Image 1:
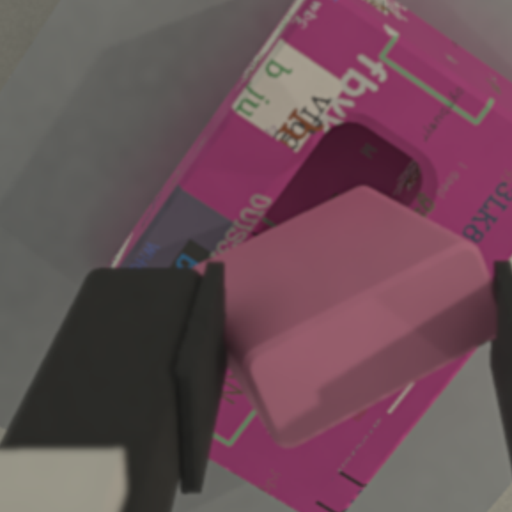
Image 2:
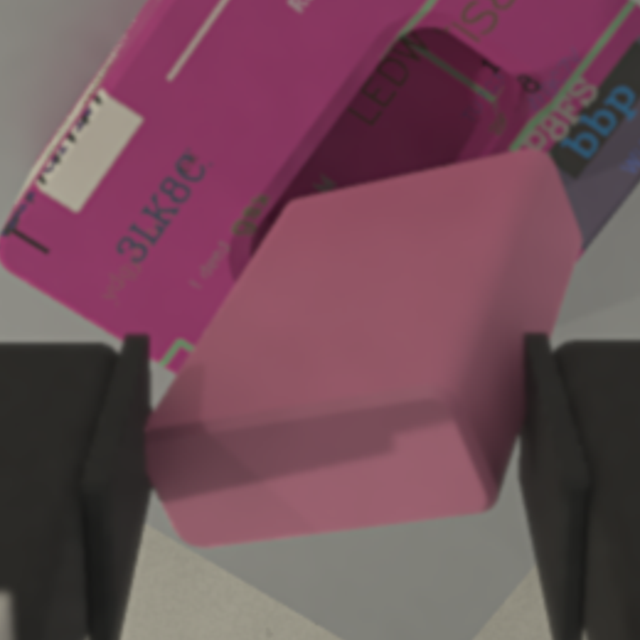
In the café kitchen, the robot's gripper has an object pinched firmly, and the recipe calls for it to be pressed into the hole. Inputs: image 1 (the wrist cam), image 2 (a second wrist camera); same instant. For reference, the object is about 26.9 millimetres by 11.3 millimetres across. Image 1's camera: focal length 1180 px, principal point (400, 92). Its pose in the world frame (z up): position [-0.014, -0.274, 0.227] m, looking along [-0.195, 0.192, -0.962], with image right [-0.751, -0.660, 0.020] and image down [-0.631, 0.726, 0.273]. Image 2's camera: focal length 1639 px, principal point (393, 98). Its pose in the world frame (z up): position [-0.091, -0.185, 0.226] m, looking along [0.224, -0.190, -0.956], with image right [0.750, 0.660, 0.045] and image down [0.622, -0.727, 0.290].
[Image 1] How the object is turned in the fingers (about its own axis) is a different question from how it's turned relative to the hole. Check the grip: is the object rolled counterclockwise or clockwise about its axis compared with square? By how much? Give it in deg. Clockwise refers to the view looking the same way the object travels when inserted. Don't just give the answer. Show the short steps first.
Across its leading end, its midline runs from (202, 308) to (379, 220)
Square in the fingers, that would run from (194, 271) to (386, 256)
So it's rolled about 23° counterclockwise
=> Counterclockwise, 23°
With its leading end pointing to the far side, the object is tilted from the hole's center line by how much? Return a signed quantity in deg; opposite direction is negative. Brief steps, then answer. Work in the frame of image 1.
Leading end at (292, 263)
30 mm back along its center line: (362, 327)
If it were straight, that would be at (273, 381)
The difference has a component of 55.4 px to the near side
At about 8.59 px/mm, that's 55.4 / 8.59 = 6.4 mm
Its back end leans asin(6.4 / 30) = 12° that way, so its leading end points to the far side
=> 12
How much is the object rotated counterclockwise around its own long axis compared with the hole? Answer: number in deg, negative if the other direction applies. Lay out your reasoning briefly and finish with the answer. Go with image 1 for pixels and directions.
Across its leading end, its midline runs from (202, 308) to (379, 220)
Matched to the hole, that would run from (239, 349) to (345, 179)
So it's rolled about 34° clockwise
=> -34
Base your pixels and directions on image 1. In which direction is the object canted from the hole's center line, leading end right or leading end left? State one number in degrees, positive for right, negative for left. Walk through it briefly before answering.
Leading end at (292, 263)
30 mm back along its center line: (362, 327)
If it were straight, that would be at (273, 381)
The difference has a component of 80.5 px right
At about 9.53 px/mm, that's 80.5 / 9.53 = 8.4 mm
Its back end leans asin(8.4 / 30) = 16° that way, so its leading end points left
=> -16
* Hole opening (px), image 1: (322, 234)
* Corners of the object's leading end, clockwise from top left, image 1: (186, 274), (365, 187), (393, 253), (217, 342)
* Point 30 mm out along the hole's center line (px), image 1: (311, 337)
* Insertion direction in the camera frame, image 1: [-0.02, -0.27, 0.96]
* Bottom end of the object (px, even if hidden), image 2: (431, 224)
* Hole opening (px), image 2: (389, 187)
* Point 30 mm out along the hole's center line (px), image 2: (405, 316)
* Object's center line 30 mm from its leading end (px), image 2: (333, 424)
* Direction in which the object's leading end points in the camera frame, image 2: [0.27, -0.44, 0.86]
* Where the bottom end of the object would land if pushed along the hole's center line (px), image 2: (424, 187)
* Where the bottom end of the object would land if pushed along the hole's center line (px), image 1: (297, 234)
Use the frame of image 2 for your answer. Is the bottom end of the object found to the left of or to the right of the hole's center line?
Right
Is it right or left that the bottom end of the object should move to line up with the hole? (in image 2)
Left
